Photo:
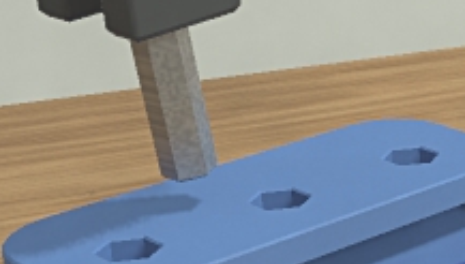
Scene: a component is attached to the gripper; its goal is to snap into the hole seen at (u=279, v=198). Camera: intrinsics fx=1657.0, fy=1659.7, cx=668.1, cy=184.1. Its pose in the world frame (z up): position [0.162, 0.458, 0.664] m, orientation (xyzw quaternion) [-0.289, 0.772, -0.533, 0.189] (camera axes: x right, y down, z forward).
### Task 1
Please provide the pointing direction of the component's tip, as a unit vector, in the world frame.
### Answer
[-0.06, -0.10, -0.99]
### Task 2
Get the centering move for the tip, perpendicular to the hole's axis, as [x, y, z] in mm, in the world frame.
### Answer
[-8.6, -10.6, 0.0]
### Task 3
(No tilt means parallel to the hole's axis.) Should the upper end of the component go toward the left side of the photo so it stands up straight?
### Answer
No
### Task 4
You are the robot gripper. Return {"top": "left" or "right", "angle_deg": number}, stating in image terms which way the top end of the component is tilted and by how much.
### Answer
{"top": "left", "angle_deg": 6.8}
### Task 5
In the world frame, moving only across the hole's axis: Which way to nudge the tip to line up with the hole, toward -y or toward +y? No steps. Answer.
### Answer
-y
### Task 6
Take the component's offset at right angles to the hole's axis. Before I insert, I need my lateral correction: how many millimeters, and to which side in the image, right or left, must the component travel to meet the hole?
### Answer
14 mm, right
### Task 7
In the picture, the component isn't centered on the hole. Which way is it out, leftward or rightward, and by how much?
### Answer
Leftward, 14 mm
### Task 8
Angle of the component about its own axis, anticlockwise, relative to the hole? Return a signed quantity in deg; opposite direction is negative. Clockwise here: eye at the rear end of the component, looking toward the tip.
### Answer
+3.0
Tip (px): (190,172)
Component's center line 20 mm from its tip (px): (163,55)
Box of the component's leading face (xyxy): [167, 163, 213, 181]
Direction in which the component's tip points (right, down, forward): [0.10, 0.91, 0.39]
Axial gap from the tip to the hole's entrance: 5 mm
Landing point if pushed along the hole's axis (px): (193,202)
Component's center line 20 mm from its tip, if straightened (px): (179,53)
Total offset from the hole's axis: 14 mm
